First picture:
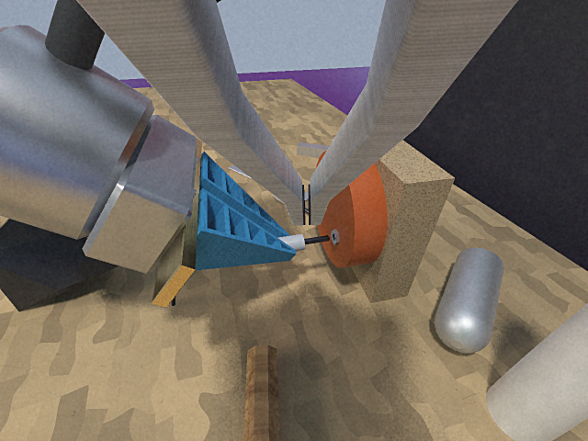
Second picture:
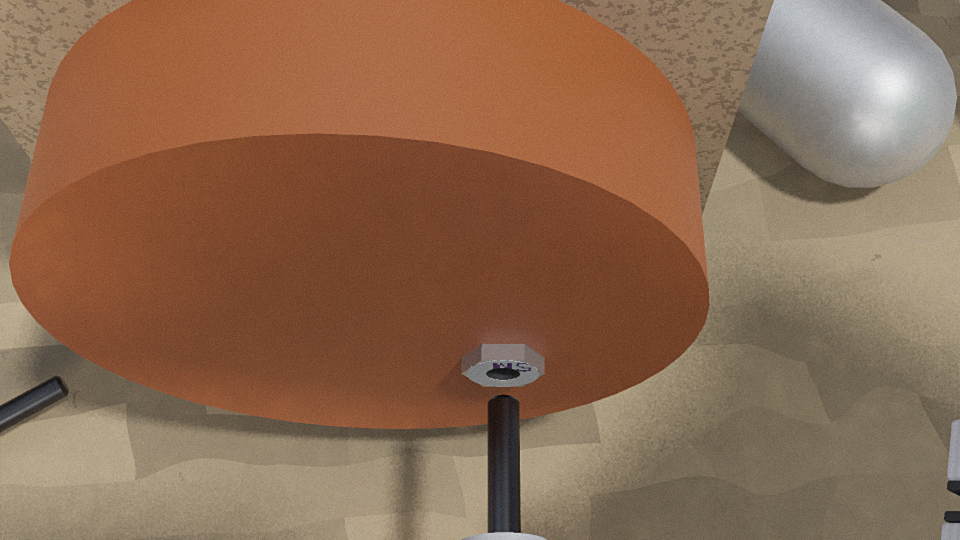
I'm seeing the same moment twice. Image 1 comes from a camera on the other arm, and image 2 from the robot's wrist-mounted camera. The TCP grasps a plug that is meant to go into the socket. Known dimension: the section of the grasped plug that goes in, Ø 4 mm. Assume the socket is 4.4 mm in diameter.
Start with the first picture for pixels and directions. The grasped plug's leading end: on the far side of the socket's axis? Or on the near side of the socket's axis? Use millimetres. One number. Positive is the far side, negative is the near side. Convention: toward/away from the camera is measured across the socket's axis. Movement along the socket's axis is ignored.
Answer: -0.1

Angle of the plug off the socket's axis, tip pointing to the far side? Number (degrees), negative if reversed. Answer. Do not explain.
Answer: +0.2

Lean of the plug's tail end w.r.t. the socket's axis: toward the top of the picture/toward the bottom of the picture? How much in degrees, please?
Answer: down, 0.2 deg
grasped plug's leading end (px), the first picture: (329, 238)
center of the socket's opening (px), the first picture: (333, 237)
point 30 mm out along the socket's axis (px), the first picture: (289, 243)
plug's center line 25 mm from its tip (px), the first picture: (292, 243)
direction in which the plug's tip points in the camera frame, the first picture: [0.97, -0.13, 0.19]
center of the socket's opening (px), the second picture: (503, 373)
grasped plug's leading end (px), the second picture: (503, 398)
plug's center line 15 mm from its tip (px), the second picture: (504, 517)
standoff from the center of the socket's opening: 3.3 mm
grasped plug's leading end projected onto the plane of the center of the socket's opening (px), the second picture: (503, 373)
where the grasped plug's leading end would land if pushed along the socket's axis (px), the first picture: (333, 237)
